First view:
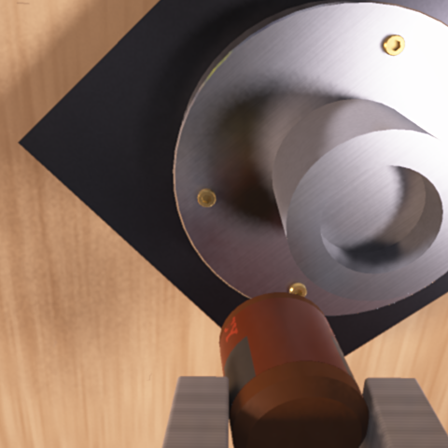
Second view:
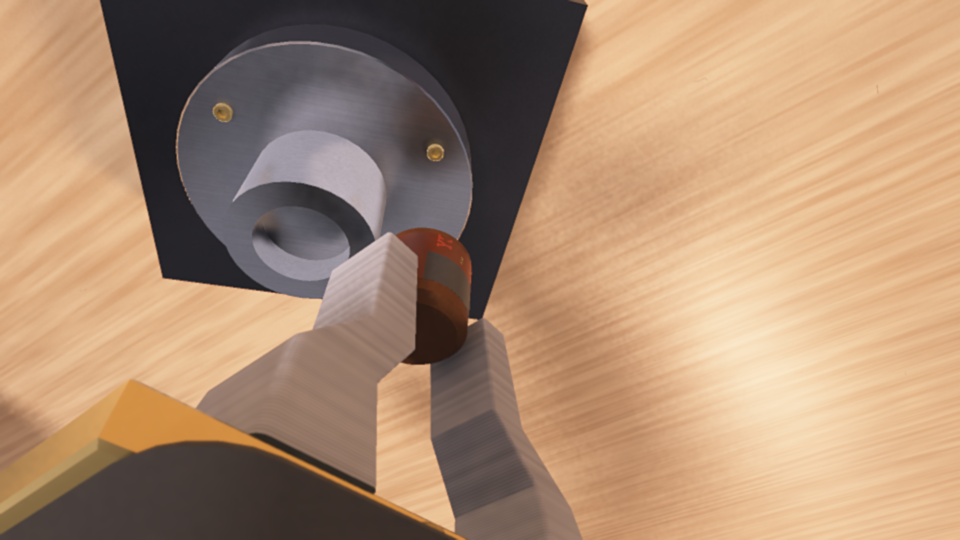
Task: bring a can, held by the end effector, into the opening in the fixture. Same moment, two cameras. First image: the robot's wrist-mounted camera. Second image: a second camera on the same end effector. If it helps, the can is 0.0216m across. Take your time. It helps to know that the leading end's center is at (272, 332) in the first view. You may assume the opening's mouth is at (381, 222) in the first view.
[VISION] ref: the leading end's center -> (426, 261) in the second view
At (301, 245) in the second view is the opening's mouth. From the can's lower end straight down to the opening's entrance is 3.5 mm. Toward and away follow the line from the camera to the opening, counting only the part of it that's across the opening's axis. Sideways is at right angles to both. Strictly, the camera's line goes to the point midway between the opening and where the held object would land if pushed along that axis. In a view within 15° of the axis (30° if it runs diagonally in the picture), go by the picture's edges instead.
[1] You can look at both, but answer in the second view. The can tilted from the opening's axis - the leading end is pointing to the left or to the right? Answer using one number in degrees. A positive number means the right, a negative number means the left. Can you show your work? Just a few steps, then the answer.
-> Leading end at (426, 261)
20 mm back along its center line: (416, 317)
If it were straight, that would be at (423, 321)
The difference has a component of 7.6 px to the left
At about 4.75 px/mm, that's 7.6 / 4.75 = 1.6 mm
Its back end leans asin(1.6 / 20) = 5° that way, so its leading end points to the right
=> 5
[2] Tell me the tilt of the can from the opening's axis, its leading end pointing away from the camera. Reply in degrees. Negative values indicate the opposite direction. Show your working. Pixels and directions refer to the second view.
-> If it were straight, the can would be seen about 40° from end-on
It's seen about 37° from end-on
Its back end leans 40 - 37 = 3° nearer to the camera, so its leading end points further from the camera
=> 3
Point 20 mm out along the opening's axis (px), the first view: (423, 283)
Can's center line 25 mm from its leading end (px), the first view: (304, 439)
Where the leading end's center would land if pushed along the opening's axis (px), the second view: (427, 251)
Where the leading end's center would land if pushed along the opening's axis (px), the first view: (270, 320)
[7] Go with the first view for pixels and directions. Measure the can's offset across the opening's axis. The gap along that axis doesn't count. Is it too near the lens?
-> No
